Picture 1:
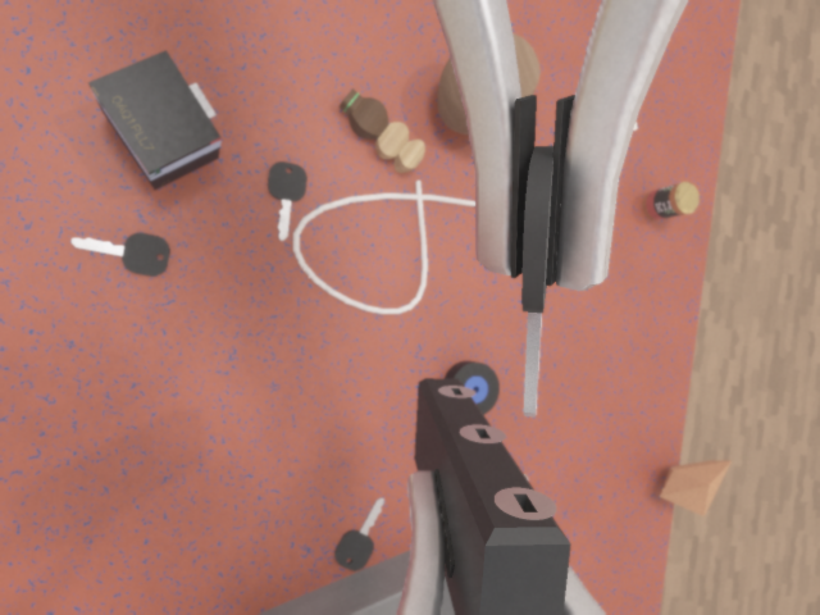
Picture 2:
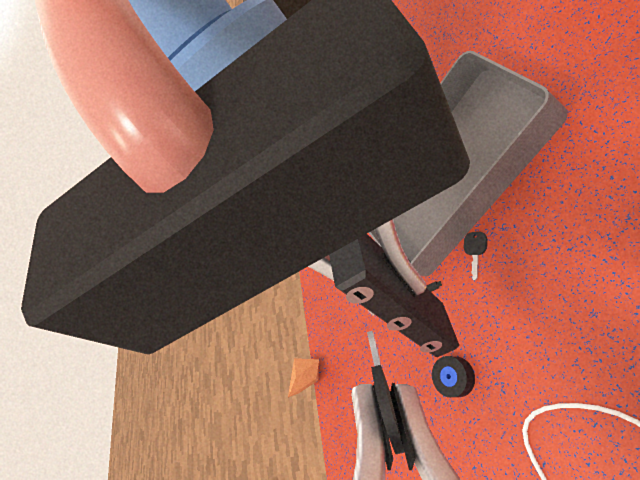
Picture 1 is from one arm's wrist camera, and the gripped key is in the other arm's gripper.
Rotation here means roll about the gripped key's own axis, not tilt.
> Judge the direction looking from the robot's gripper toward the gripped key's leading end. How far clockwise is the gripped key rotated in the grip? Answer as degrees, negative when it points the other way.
-21
